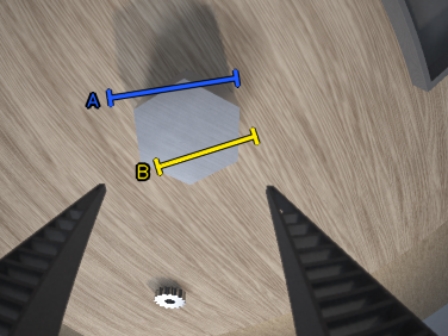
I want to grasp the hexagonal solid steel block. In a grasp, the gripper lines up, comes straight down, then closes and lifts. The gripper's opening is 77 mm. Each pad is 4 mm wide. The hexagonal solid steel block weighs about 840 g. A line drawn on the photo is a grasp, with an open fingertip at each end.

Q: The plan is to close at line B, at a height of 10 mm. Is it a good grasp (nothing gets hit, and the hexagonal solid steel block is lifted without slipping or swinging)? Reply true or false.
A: false
